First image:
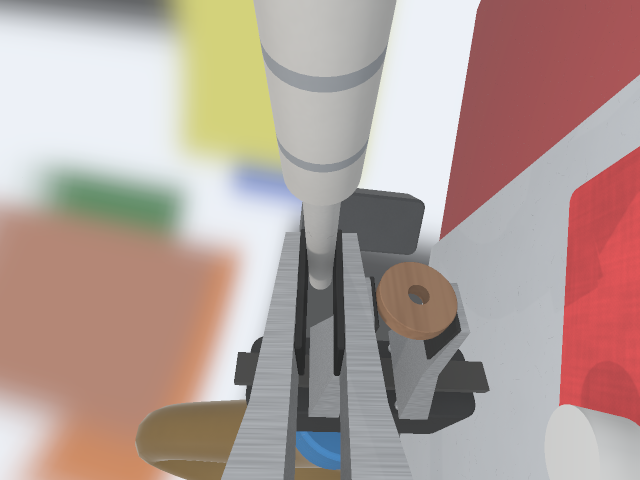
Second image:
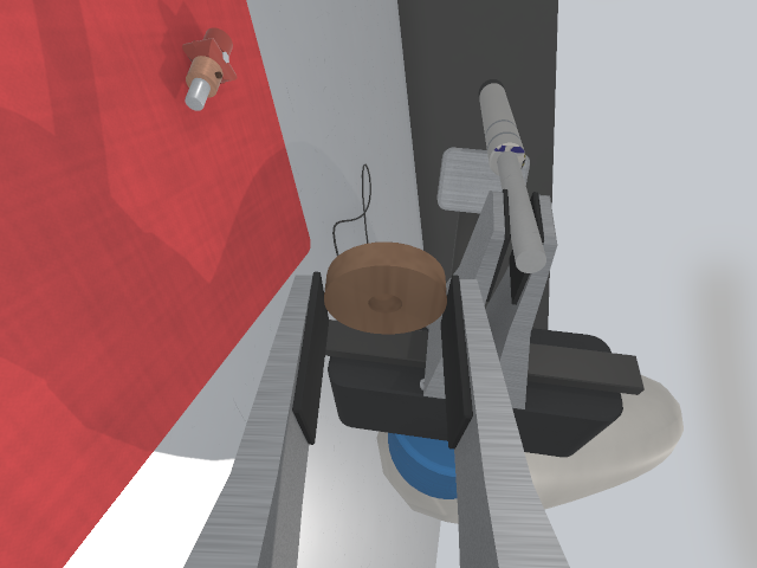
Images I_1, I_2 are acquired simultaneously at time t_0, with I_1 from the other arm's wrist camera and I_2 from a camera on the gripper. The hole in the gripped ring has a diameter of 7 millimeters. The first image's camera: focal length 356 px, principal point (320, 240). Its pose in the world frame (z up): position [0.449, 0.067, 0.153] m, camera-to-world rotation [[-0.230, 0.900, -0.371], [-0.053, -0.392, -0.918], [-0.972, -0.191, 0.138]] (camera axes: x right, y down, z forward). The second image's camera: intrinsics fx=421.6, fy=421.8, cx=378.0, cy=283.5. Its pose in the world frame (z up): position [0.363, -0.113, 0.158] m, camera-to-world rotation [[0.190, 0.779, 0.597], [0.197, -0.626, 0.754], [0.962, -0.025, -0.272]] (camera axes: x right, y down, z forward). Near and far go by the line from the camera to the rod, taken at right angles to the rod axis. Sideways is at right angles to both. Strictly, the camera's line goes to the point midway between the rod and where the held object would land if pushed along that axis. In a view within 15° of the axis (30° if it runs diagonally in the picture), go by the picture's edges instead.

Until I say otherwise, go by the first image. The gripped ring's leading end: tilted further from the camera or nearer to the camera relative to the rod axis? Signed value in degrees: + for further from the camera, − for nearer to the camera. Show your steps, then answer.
Leading end at (418, 294)
10 mm back along its center line: (408, 308)
If it were straight, that would be at (411, 301)
The difference has a component of 7.8 px nearer to the camera
At about 2.82 px/mm, that's 7.8 / 2.82 = 2.8 mm
Its tail end leans asin(2.8 / 10) = 16° that way, so its leading end points further from the camera
So: 16

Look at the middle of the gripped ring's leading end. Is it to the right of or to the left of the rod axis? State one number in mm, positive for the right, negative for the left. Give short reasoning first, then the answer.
Leading end at (418, 294), rod at (320, 278)
Gap along the axis ≈ 9.8 mm
Pushed straight on, it lands at (427, 286)
Its miss has a component of 98.2 px to the right
Scale that way ≈ 3.51 px/mm
Offset = 98.2 / 3.51 = 28.0 mm
So: 28.0
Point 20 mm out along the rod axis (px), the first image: (320, 295)
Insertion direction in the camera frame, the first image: [0.00, -0.38, -0.92]
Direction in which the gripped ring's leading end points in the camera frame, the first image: [0.12, -0.60, -0.79]
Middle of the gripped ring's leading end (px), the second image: (385, 280)
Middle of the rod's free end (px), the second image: (531, 261)
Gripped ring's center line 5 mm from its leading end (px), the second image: (385, 299)
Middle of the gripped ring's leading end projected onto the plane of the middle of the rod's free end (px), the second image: (391, 254)

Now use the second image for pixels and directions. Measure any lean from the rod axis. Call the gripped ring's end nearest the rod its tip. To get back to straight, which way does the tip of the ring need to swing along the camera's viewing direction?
Away from the camera

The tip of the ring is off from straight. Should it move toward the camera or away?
away
